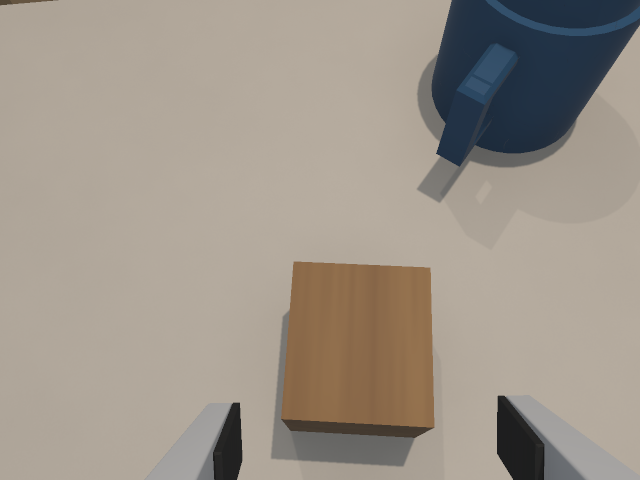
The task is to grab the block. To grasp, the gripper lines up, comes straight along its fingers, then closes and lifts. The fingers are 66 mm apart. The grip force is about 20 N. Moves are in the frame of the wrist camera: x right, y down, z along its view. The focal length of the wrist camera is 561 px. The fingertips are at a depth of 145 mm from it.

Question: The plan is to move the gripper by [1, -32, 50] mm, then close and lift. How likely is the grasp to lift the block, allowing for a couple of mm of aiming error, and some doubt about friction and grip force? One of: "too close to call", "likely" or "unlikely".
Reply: too close to call

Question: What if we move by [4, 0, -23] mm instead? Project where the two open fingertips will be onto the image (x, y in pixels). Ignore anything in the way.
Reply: [244, 466] and [548, 459]

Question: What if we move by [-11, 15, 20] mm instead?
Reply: [213, 459] and [437, 453]

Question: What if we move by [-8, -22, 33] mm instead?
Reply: [231, 326] and [439, 321]
